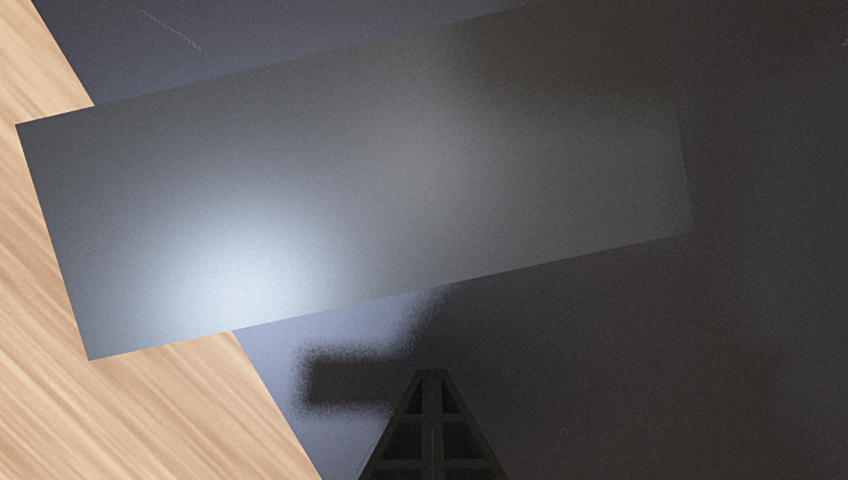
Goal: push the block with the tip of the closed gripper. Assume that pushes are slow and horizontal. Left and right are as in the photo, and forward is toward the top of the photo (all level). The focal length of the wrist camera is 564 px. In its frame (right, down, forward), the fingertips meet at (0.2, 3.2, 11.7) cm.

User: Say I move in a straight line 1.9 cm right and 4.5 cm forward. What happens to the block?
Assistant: It slides, and turns counterclockwise by about 20° (seen from above).

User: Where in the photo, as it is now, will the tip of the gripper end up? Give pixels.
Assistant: (527, 180)

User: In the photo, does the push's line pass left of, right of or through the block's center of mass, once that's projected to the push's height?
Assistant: Right of it

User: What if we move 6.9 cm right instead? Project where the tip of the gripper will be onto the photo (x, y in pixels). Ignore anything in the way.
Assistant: (765, 397)

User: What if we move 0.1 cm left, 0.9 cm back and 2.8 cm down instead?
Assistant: (427, 382)

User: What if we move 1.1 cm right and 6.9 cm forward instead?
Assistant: (491, 52)
